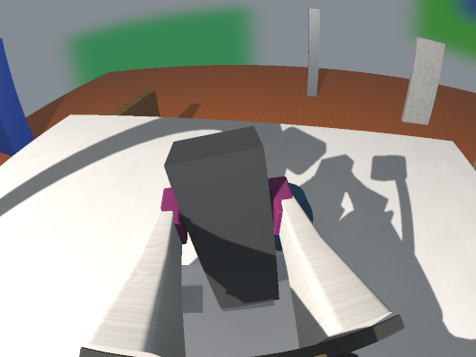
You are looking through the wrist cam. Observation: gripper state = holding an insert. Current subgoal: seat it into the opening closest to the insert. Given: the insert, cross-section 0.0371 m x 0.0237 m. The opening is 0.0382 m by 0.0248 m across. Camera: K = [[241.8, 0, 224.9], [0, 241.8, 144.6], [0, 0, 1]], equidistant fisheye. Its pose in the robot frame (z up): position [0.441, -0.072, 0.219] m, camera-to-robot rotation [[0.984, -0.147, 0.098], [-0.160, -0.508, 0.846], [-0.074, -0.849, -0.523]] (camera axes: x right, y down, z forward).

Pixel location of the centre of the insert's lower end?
(248, 290)
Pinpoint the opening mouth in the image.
(247, 294)
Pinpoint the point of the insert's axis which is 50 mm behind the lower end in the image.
(235, 241)
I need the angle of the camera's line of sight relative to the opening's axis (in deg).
22.9 deg
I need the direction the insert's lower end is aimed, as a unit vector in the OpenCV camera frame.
[0.19, 0.90, 0.39]
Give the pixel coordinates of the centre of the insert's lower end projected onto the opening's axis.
(247, 281)
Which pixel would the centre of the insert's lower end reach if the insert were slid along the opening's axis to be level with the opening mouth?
(248, 301)
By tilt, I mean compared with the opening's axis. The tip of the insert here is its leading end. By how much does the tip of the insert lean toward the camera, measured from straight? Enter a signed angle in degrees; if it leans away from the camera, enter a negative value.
7.9°
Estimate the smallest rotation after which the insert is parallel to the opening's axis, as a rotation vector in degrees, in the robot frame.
[9, 5, 0]
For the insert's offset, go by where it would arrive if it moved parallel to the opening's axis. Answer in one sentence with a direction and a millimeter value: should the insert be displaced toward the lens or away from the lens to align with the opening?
It should be displaced 6.5 mm away from the lens.
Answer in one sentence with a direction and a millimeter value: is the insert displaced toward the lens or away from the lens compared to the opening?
It is displaced 6.5 mm toward the lens.
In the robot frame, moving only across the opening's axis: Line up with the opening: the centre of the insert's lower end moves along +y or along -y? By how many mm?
+y, 6.5 mm
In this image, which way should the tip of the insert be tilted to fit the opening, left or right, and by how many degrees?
Left, 7.0 degrees
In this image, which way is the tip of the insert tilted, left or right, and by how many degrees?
Right, 7.0 degrees
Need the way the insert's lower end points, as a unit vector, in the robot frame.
[0.09, -0.16, -0.98]
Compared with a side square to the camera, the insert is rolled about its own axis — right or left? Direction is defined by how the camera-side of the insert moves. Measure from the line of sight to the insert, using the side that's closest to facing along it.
Left
